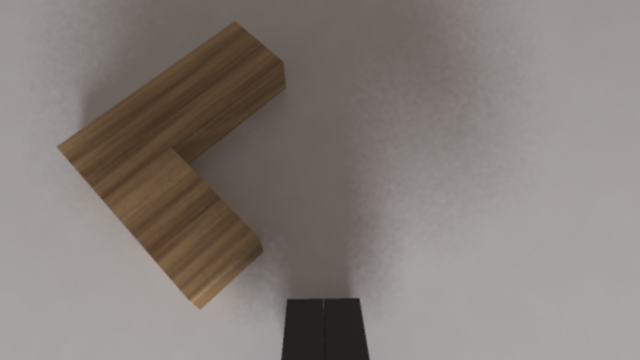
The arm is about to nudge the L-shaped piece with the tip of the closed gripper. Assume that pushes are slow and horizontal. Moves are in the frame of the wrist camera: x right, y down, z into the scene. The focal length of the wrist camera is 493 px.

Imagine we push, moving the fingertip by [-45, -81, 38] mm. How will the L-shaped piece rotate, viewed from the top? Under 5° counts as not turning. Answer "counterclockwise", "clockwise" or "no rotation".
counterclockwise
